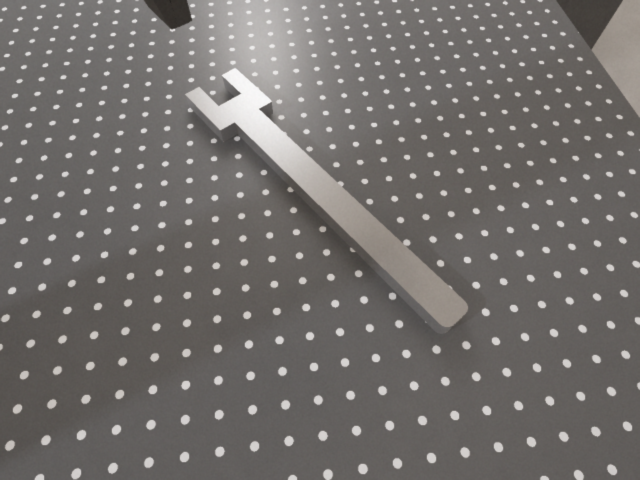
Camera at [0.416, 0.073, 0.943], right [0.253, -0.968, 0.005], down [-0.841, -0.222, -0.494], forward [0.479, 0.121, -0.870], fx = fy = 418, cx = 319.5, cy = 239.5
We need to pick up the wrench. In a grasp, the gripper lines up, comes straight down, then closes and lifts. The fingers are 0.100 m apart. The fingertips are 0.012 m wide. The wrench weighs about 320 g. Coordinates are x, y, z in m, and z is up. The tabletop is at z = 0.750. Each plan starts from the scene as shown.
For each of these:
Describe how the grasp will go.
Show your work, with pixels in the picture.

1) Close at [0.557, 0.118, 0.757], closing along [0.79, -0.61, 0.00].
Open fingertips: [227, 219] and [371, 133]
Their height above the table: 0.007 m
Way in: clear.
The fingers overlap it by 0.003 m from their tips.
Width at the pads: 0.017 m
Once gripped, the pads press on it head-on.
Weight: about 320 g
Center of mass: [303, 175], 0.000 m horizontally from the middle of where it's gripped
The pads can hold that.
Answer: It's held firmly, and lifts cleanly.

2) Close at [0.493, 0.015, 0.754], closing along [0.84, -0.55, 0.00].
Open fingertips: [408, 404] and [541, 263]
Their height above the table: 0.004 m
Way in: clear.
Between the pads: nothing. They close 0.003 m to the side of it.
Answer: The fingers miss it, and close on air.

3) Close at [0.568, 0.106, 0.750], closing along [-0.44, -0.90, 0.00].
Open fingertips: [268, 129] and [399, 218]
Their height above the table: 0.000 m
Way in: a finger hits the wrench at [266, 117].
Answer: A finger hits the wrench on the way in.
